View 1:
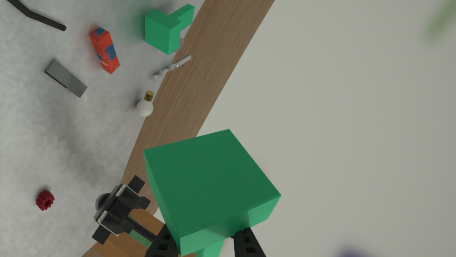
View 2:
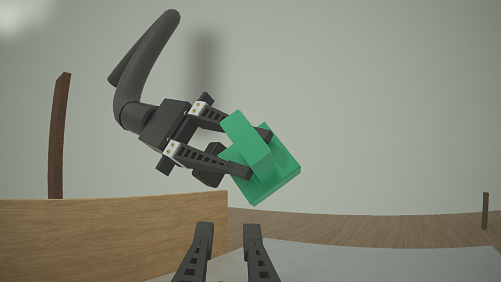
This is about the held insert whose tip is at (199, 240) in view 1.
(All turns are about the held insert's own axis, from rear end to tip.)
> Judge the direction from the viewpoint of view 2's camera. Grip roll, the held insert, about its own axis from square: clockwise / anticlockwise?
clockwise
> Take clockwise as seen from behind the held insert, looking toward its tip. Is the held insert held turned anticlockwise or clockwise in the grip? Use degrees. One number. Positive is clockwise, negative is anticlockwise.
-28
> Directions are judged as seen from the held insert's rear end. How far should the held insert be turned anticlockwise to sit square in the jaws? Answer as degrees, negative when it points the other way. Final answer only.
-28
